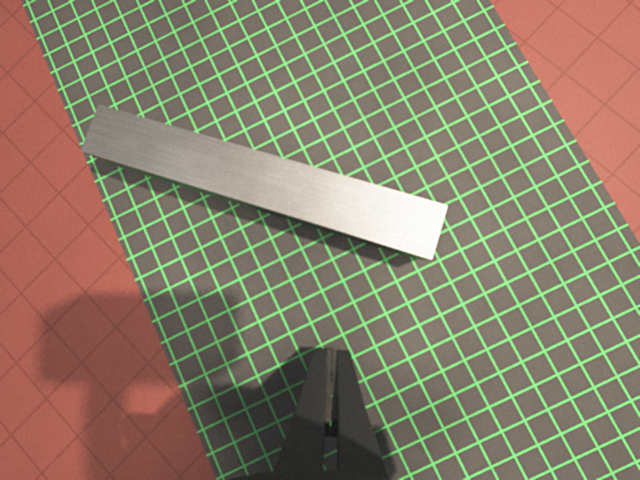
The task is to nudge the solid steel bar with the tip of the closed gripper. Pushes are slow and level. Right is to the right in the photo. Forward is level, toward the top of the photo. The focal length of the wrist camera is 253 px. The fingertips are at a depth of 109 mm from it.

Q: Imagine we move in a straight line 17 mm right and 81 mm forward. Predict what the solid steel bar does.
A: It slides, and turns counterclockwise by about 20° (seen from above).
